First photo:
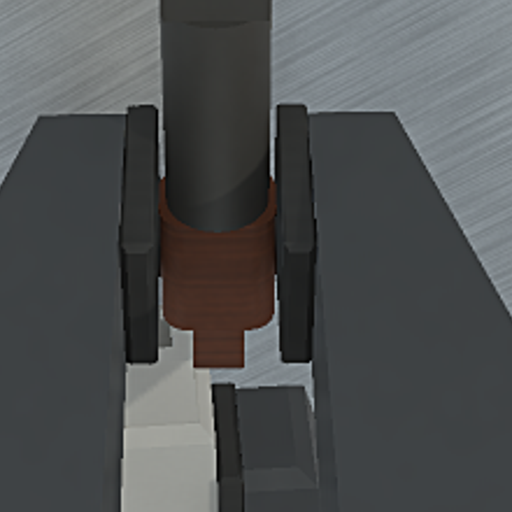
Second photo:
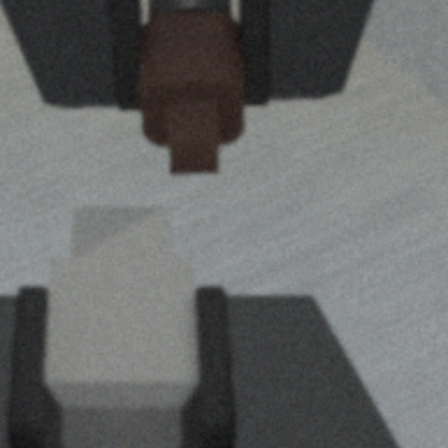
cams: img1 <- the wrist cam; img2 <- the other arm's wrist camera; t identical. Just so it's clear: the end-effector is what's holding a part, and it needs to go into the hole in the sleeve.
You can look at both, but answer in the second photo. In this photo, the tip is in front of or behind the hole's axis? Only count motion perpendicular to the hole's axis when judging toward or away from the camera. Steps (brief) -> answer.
The second photo: tip at (194, 161), hole at (121, 238)
The first photo: tip at (218, 355), hole at (145, 333)
Let g be the gap along the axis, d the offset away from the second photo's camera, and s the offset to the right in the second photo
s ≈ 6.1 mm
In the second photo it looks 6.3 mm out along the axis: 0.61 g - 0.79 d + 0.03 s = 6.3
In the first photo it looks -2.2 mm out along the axis: 0.71 g + 0.71 d - 0.04 s = -2.2
Solving: g = 2.8 mm, d = -5.6 mm
So: in front

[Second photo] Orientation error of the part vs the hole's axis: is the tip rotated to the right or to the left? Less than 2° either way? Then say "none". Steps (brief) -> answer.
Tip at (194, 161)
20 mm back along its center line: (190, 28)
If it were straight, that would be at (187, 33)
The difference has a component of 3.5 px to the right
At about 11.0 px/mm, that's 3.5 / 11.0 = 0.3 mm
Its rear end leans asin(0.3 / 20) = 1° that way, so its tip points to the left
So: none

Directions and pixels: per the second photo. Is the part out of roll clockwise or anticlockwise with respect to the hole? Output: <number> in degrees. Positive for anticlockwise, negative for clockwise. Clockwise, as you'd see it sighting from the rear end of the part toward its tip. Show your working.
Across its tip, its midline runs from (169, 162) to (219, 160)
Matched to the hole, that would run from (169, 160) to (219, 161)
So it's rolled about 3° clockwise
So: -3

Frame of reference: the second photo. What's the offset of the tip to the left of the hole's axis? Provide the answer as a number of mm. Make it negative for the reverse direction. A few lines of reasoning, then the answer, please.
Tip at (194, 161), hole at (121, 238)
Gap along the axis ≈ 2.9 mm
Pushed straight in, it lands at (195, 181)
Its miss has a component of 75.2 px to the right
Scale that way ≈ 12.24 px/mm
Offset = 75.2 / 12.24 = 6.1 mm
So: -6.1

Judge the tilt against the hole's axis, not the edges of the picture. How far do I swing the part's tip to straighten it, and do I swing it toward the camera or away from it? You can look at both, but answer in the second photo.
2°, toward the camera

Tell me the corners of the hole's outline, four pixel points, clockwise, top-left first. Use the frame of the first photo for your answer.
(119, 322), (170, 318), (172, 345), (119, 349)

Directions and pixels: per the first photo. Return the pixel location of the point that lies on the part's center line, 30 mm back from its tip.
(216, 66)

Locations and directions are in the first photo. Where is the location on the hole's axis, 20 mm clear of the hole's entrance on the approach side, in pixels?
(133, 151)

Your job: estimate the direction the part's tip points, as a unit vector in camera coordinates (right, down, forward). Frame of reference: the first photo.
[0.01, 0.79, 0.61]

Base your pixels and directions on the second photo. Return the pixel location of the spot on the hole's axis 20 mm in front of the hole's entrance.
(121, 104)

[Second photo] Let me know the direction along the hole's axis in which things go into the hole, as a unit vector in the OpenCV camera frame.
[0.00, 0.59, -0.81]

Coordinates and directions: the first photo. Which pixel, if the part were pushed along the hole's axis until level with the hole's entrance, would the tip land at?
(219, 380)

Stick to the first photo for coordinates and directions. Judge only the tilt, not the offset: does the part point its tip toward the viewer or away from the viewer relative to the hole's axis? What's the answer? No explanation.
away
